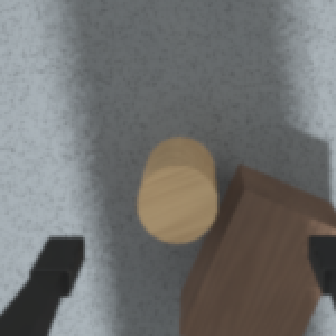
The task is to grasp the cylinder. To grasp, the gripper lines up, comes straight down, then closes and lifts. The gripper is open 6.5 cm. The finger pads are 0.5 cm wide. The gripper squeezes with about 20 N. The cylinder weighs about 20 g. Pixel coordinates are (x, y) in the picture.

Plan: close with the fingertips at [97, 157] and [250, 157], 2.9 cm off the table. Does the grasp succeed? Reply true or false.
false
